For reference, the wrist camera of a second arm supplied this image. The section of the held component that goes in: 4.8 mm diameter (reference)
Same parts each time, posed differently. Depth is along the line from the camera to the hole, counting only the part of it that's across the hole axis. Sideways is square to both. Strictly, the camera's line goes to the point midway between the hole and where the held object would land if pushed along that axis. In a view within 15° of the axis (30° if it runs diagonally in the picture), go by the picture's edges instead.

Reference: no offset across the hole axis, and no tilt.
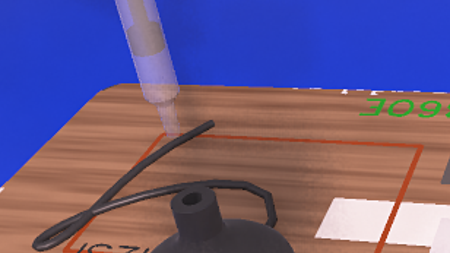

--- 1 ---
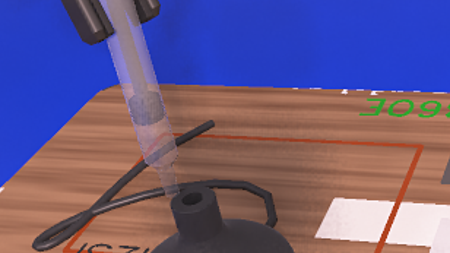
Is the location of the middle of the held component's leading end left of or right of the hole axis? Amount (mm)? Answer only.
Left, 5.0 mm
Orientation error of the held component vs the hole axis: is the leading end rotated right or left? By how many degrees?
0°
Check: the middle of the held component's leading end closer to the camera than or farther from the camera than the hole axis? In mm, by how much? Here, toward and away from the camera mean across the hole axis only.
Farther, 4.5 mm
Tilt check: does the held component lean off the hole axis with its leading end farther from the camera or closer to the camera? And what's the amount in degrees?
0°
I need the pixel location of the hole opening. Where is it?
[192, 198]

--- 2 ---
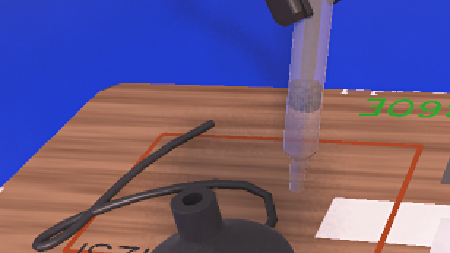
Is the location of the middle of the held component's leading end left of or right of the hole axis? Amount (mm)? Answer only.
Right, 29.4 mm
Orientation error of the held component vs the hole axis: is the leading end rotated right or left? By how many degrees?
Left, 15°
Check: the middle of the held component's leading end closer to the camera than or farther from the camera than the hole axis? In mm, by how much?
Closer, 12.1 mm
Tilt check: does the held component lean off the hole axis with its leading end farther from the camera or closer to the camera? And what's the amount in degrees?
Closer, 1°
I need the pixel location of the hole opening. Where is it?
[192, 198]

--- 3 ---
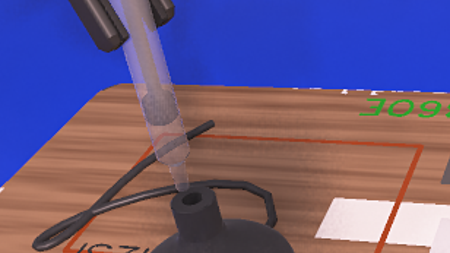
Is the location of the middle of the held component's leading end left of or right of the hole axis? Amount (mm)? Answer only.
Left, 1.6 mm
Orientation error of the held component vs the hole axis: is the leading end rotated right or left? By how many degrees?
0°
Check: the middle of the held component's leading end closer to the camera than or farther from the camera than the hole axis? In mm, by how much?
Farther, 3.8 mm
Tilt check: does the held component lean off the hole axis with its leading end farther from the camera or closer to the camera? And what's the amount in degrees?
Farther, 8°
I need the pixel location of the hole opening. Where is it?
[192, 198]

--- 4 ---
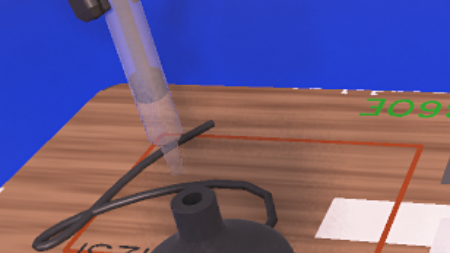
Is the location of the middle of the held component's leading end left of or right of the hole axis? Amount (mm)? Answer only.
Left, 1.8 mm
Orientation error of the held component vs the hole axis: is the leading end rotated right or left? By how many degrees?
Right, 2°
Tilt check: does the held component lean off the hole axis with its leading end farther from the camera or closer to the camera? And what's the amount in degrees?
Farther, 4°
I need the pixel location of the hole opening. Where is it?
[192, 198]

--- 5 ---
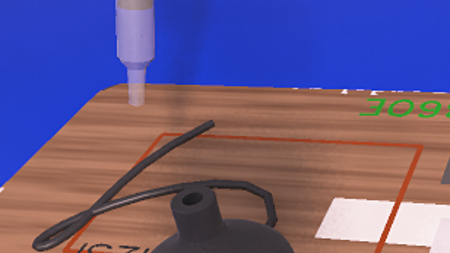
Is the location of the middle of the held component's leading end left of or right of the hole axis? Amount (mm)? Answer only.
Left, 7.0 mm
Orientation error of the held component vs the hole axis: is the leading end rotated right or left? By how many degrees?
Left, 14°
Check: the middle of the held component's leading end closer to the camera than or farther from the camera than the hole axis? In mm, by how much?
Closer, 2.7 mm
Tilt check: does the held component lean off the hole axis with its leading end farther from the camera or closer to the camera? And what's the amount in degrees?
Closer, 5°
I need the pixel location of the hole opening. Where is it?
[192, 198]

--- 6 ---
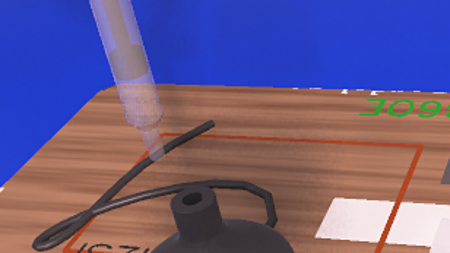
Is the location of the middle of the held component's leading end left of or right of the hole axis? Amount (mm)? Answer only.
Left, 5.9 mm
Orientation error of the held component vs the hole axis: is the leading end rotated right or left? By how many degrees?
0°
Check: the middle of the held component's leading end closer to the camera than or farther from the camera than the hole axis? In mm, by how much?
Closer, 4.4 mm
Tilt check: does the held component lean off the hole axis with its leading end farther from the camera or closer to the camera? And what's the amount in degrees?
0°
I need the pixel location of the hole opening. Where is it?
[192, 198]

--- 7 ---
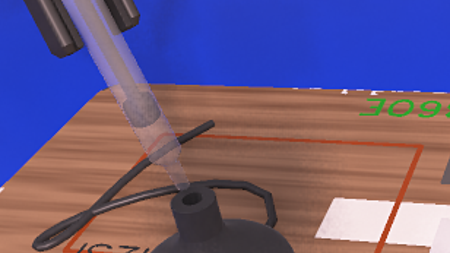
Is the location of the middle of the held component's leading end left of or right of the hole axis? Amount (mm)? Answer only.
Left, 1.4 mm
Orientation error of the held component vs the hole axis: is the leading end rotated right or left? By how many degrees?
Right, 10°
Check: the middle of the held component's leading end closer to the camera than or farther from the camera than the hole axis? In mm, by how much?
Farther, 5.7 mm
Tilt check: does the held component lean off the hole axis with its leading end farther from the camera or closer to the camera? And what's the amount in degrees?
Farther, 4°
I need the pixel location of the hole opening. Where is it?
[192, 198]
